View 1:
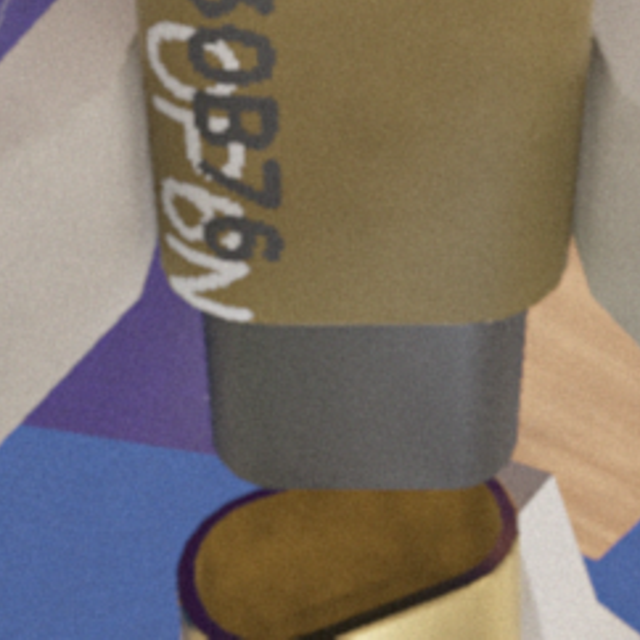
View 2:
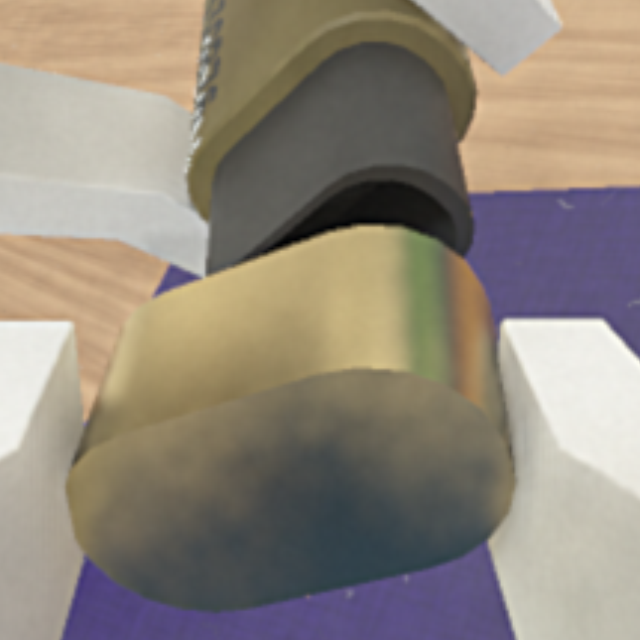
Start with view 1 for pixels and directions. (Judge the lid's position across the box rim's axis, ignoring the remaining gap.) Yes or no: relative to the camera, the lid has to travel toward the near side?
No
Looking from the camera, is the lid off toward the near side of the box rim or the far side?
Near side
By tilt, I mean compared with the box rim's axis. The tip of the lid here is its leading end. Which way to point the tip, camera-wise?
Toward the camera.
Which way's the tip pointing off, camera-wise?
Away from the camera.
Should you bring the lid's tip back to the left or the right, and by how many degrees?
The right, 2.9°
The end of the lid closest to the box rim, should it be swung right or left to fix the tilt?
It should be swung right.
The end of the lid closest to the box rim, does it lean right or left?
It leans left.
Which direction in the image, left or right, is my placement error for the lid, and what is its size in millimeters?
Left, 1.5 mm
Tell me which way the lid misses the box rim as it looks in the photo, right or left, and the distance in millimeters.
Left, 1.5 millimeters
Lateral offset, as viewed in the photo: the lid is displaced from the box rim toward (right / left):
Left
